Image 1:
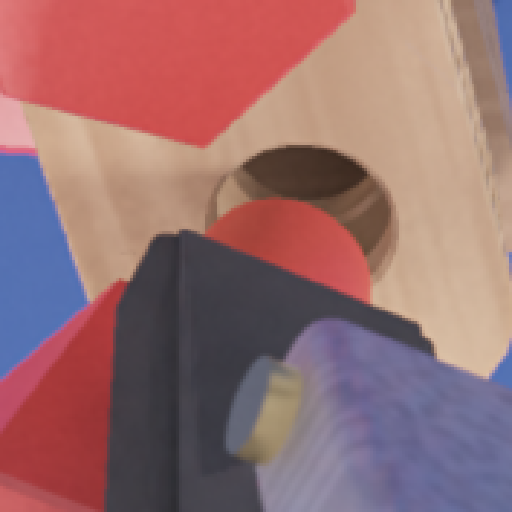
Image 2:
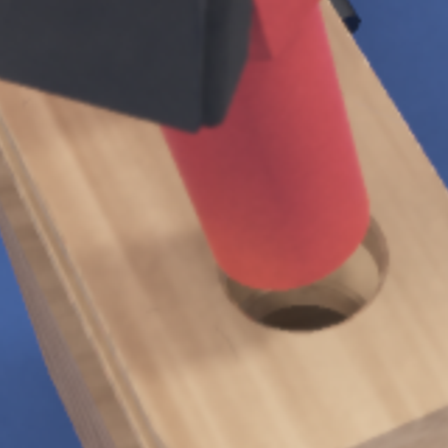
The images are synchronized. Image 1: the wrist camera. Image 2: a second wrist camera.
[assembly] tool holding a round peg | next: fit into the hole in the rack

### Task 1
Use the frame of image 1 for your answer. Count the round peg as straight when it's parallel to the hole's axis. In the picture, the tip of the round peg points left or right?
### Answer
right
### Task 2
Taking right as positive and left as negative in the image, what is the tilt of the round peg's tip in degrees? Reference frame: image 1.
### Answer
11°
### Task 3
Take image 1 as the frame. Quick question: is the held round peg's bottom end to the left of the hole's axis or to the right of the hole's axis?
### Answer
Left
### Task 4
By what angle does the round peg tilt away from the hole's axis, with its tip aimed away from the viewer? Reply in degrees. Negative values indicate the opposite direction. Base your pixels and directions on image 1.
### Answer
5
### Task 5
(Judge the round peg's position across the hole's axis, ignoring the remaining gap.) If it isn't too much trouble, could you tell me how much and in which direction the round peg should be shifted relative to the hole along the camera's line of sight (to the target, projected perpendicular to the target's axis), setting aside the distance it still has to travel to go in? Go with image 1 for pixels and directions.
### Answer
1.2 mm toward the camera
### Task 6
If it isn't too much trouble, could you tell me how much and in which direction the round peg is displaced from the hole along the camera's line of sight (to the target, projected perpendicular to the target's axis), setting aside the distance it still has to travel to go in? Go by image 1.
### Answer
1.2 mm away from the camera
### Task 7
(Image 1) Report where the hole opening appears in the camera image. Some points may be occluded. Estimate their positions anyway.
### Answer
(301, 228)
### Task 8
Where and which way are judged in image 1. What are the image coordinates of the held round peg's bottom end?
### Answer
(281, 284)
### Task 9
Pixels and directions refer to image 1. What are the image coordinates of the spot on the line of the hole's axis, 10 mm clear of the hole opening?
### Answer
(298, 280)
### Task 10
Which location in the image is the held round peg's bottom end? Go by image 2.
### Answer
(288, 221)
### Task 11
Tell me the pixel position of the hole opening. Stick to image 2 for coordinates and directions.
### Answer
(302, 259)
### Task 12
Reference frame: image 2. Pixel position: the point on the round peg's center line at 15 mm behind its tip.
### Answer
(254, 121)
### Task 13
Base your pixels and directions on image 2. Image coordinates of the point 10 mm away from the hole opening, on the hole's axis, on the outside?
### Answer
(301, 204)
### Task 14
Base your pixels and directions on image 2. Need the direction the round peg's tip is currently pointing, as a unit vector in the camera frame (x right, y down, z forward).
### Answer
[0.28, 0.41, 0.87]
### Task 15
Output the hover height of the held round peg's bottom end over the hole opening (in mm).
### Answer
8.9 mm
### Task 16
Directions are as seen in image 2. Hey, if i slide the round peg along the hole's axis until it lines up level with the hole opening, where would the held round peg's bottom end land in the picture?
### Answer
(289, 270)
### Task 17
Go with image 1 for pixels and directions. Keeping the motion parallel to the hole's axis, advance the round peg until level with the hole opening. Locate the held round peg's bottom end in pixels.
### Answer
(285, 238)
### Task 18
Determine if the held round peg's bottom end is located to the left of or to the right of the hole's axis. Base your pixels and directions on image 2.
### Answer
Left
